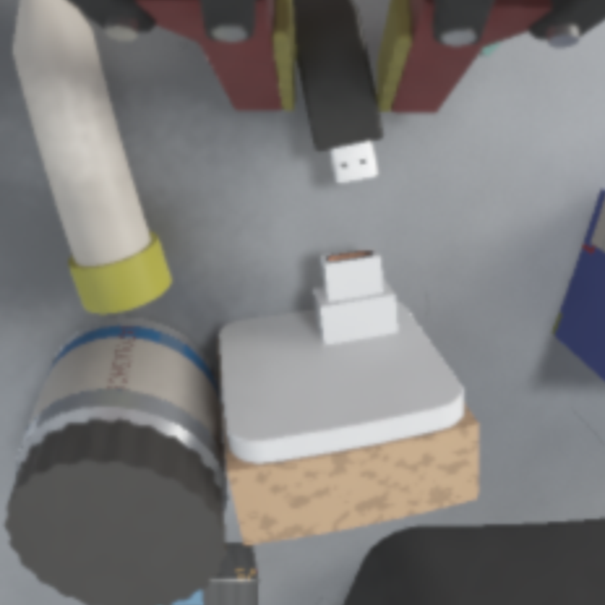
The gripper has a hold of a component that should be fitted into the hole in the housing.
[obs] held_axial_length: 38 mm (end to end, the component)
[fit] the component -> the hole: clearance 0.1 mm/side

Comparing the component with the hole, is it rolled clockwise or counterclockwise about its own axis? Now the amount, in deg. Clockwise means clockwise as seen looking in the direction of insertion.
Unclear from this view: probably between 24 degrees clockwise and 5 degrees counterclockwise. I'd look again from closer, or from another side.
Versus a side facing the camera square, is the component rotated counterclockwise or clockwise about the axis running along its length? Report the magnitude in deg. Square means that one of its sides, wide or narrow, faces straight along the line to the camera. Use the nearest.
Unclear from this view: probably between 11 degrees clockwise and 18 degrees counterclockwise. I'd look again from closer, or from another side.
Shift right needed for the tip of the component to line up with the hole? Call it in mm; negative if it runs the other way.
-2.6
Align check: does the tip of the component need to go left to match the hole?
Yes
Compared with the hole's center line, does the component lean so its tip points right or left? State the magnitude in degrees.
6 degrees right
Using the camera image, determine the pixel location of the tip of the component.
(356, 179)
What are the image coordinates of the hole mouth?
(350, 256)
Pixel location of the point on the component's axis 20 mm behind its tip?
(336, 77)
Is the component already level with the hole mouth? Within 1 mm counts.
No
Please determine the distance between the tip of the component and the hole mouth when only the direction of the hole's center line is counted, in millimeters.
15.9
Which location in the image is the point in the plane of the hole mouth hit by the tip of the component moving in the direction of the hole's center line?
(363, 255)
